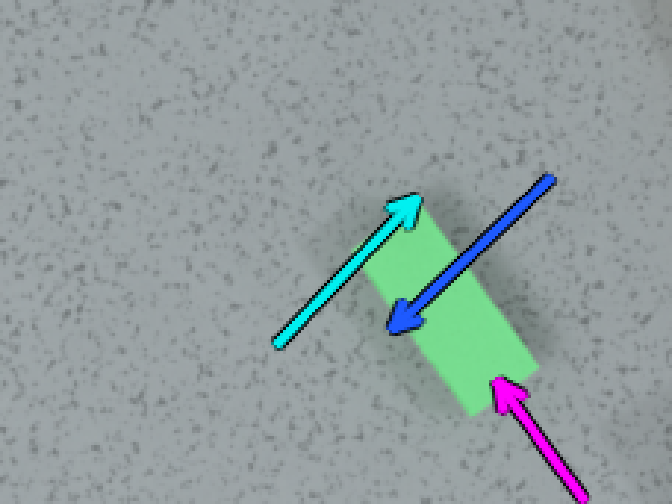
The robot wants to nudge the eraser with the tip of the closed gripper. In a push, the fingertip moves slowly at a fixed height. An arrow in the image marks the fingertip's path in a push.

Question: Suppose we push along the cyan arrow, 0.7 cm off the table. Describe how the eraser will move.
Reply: It slides, and turns clockwise by about 50° (seen from above).
